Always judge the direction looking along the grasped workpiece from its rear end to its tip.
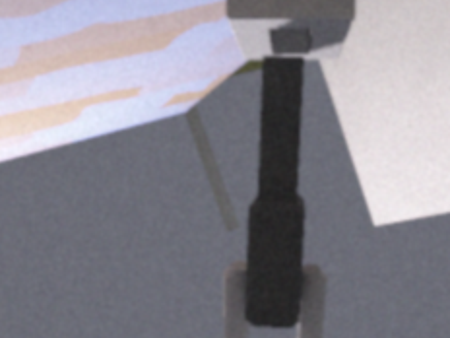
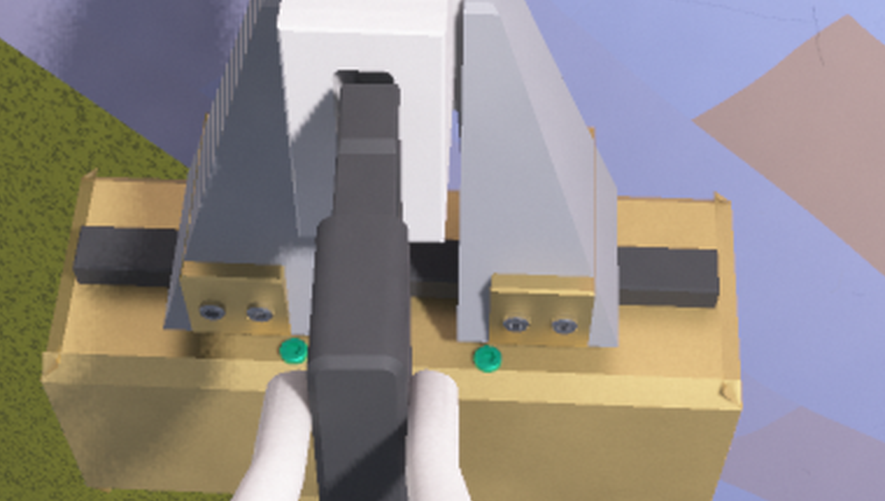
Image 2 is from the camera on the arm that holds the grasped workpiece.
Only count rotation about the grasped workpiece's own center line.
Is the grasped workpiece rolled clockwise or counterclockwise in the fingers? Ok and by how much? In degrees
0°
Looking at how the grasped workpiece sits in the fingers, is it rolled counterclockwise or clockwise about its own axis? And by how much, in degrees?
0°
